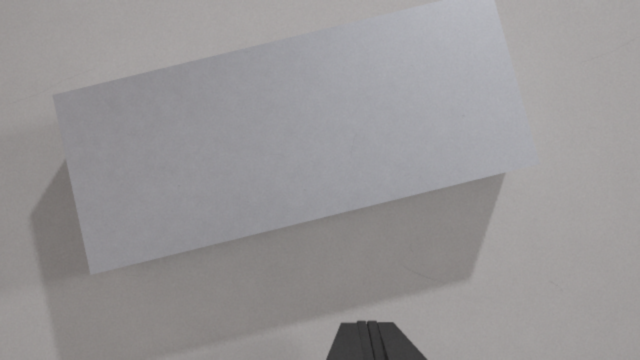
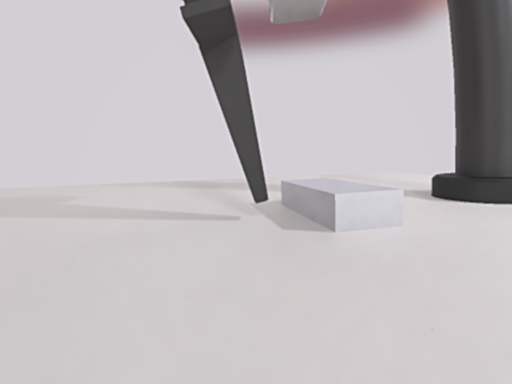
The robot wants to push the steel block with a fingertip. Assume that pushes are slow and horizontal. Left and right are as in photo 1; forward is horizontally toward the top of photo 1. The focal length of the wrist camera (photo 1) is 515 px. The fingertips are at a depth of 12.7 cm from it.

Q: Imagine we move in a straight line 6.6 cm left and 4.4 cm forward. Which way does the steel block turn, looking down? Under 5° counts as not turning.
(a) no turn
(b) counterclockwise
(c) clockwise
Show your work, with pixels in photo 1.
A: The push goes from (366, 338) to (105, 161).
In photo 1, it goes mostly left.
The center of mass is at (296, 136).
The push's line passes below the center of mass.
Pushing left, below the center of mass, turns it clockwise.
Answer: c
